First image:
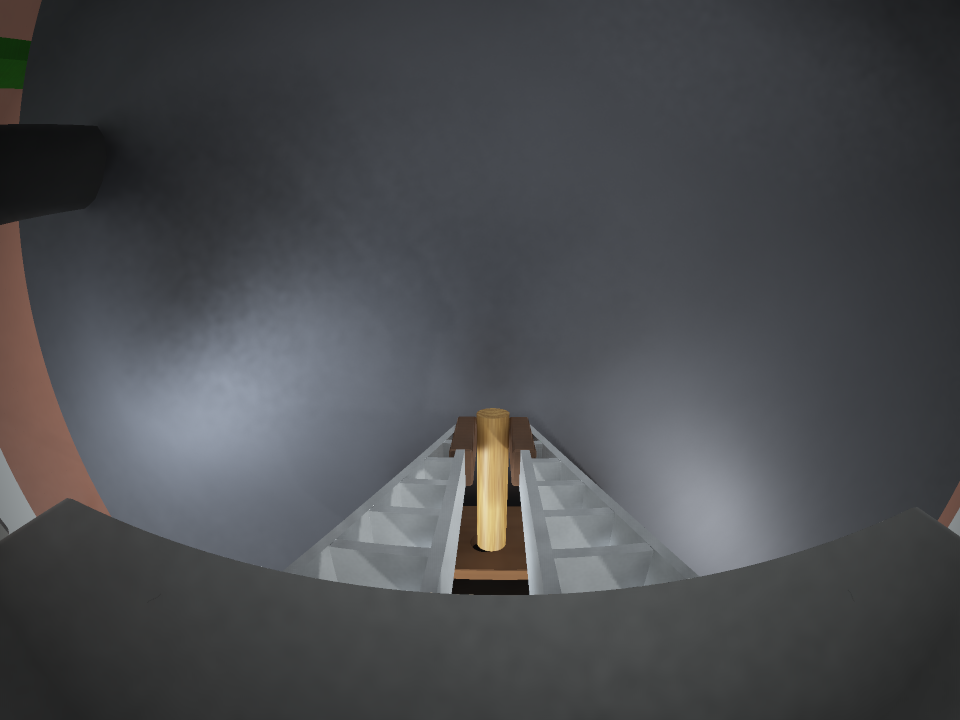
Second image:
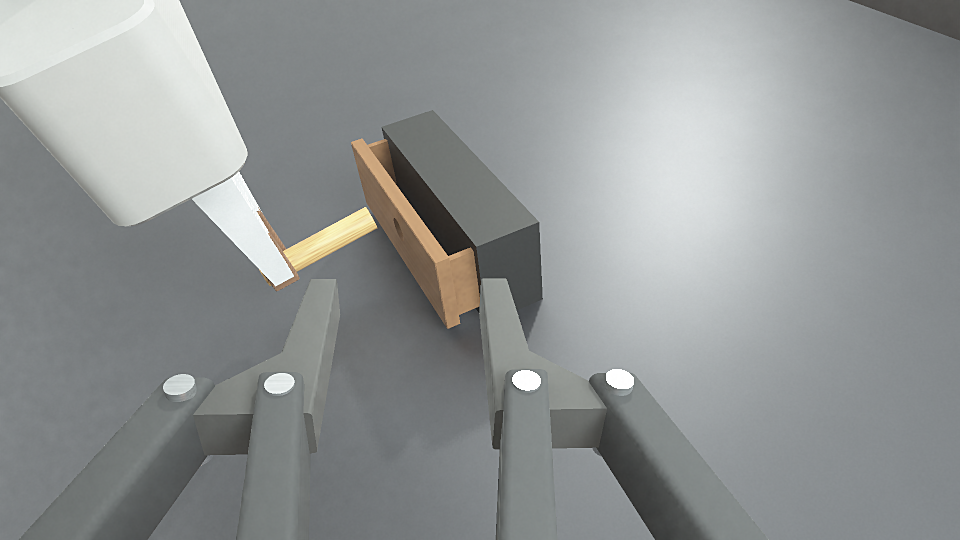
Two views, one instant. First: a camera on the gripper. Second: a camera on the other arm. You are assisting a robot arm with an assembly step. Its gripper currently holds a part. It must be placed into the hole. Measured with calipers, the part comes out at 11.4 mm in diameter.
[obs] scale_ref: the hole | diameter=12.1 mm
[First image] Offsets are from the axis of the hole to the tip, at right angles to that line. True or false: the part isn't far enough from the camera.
True

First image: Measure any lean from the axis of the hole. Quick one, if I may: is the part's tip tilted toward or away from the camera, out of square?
Toward

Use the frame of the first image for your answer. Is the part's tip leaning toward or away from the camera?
It's leaning toward the camera.

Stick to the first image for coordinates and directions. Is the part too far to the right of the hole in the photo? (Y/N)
Y

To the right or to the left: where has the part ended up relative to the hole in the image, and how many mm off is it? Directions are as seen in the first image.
To the right, 3.0 mm
